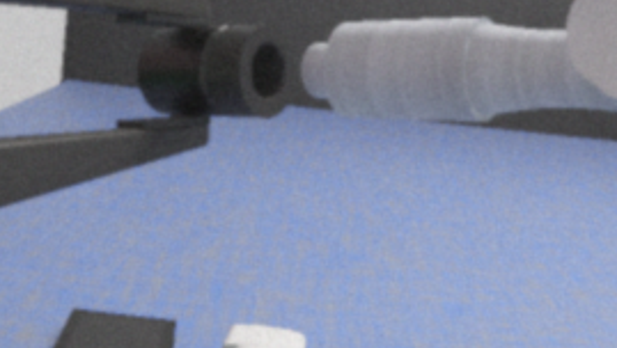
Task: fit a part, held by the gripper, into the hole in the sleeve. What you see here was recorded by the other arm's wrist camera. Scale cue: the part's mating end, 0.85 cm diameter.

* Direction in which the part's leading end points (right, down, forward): [-0.85, 0.00, 0.53]

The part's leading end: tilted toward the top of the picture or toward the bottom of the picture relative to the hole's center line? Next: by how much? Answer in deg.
0°
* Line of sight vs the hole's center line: 53°
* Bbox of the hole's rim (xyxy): [252, 44, 284, 98]
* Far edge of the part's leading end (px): x=331, y=70
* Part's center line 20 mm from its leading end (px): x=430, y=69
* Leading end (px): x=316, y=70
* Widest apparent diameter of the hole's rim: 53 px
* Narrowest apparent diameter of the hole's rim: 32 px

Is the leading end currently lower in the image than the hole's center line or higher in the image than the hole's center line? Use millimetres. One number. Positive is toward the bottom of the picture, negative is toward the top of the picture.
0
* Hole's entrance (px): x=268, y=71

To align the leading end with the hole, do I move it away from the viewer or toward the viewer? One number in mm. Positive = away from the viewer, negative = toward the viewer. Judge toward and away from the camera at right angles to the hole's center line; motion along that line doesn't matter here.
2

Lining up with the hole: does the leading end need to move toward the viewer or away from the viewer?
Away
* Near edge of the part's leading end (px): x=301, y=70
